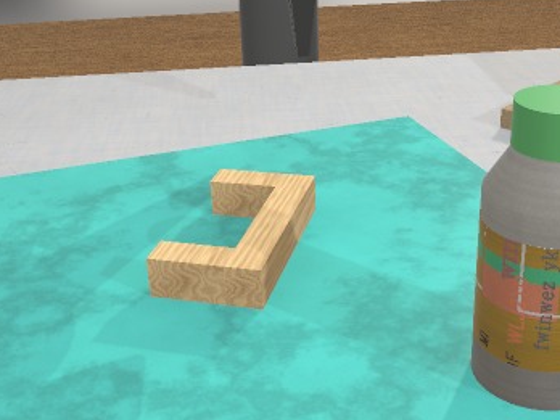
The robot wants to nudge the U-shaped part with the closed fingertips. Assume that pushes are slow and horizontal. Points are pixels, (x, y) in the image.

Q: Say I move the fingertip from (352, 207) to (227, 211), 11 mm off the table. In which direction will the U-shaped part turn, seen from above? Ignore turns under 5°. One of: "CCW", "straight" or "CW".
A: CCW
